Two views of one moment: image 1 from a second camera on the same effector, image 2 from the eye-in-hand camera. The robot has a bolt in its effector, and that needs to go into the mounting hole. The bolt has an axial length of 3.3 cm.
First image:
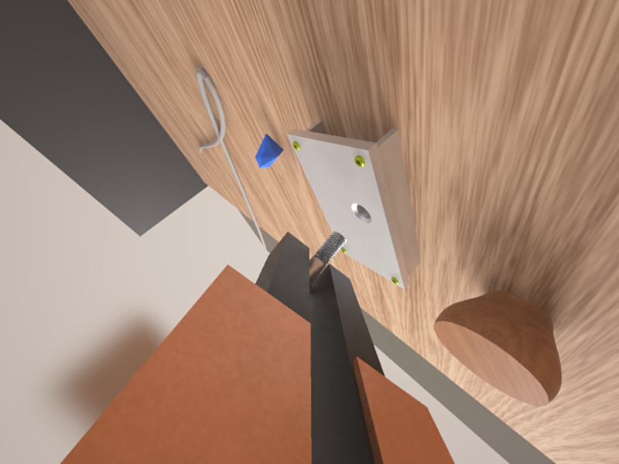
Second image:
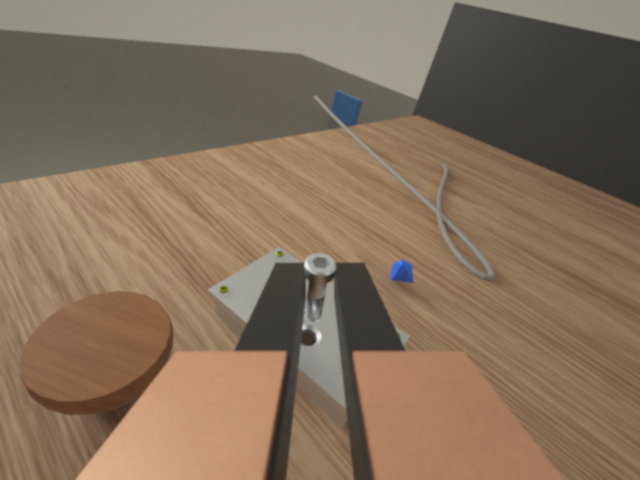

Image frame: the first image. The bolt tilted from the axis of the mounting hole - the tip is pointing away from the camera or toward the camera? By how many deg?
away, 1 deg
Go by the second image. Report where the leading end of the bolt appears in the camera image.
(313, 315)
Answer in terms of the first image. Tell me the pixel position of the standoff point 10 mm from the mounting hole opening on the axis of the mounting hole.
(347, 226)
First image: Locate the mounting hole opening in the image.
(361, 213)
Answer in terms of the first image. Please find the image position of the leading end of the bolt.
(340, 236)
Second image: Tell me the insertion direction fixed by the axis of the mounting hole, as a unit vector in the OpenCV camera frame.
[-0.20, 0.77, 0.60]
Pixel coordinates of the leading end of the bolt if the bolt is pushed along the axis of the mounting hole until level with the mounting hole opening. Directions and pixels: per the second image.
(306, 336)
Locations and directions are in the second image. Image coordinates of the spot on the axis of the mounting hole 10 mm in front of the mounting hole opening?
(312, 323)
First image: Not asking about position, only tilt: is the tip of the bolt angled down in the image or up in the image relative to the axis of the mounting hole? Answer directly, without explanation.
up
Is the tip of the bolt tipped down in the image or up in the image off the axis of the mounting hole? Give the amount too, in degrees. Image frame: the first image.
up, 6 deg
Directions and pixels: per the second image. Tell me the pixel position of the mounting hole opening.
(308, 335)
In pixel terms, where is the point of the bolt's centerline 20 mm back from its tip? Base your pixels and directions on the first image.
(313, 267)
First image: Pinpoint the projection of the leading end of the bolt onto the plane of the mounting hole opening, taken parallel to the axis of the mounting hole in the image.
(362, 214)
